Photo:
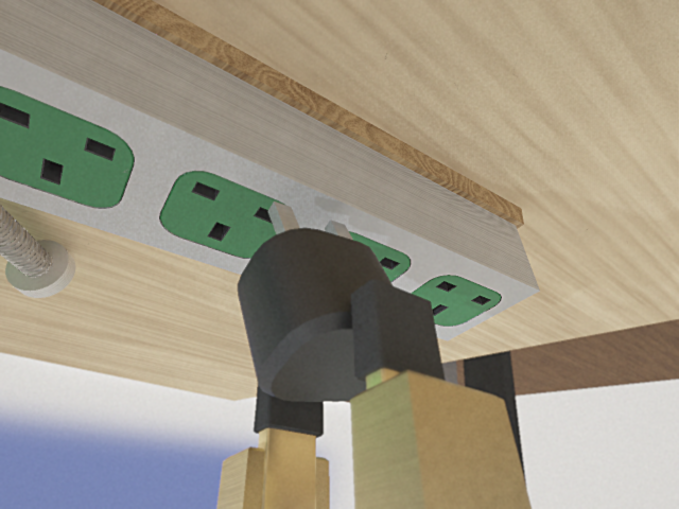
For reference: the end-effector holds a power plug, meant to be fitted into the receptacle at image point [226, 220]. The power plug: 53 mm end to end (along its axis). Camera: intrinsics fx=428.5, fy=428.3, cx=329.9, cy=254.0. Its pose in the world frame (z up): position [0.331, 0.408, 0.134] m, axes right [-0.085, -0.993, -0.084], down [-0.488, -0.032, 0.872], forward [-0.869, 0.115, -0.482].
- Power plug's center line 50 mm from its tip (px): [342, 360]

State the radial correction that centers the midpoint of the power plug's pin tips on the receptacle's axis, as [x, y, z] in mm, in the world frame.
[2.0, 23.9, 2.4]
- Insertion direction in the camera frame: [-0.01, -0.79, 0.61]

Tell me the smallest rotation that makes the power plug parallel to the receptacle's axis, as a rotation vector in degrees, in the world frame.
[-18, -6, 2]

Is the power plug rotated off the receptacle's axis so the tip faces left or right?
Left

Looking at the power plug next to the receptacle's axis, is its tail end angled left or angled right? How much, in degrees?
Right, 15°
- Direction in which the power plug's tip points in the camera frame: [-0.31, -0.67, 0.68]
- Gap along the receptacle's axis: 8.8 mm

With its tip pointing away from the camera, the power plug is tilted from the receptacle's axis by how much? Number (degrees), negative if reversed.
+11

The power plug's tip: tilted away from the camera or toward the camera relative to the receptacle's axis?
Away

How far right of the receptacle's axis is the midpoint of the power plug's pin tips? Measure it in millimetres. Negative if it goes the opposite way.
+23.6

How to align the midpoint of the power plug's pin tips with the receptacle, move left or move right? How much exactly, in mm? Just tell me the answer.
Left, 23.6 mm
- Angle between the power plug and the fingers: 19°

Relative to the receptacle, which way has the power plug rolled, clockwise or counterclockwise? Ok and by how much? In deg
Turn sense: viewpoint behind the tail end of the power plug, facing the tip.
Clockwise, 2°

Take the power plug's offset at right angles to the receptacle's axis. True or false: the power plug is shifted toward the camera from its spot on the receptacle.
True

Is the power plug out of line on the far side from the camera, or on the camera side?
On the camera side, 4.9 mm.

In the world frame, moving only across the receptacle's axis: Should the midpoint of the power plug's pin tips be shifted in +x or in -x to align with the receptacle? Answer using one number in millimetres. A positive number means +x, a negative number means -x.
+2.0
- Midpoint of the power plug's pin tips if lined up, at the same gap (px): [223, 239]
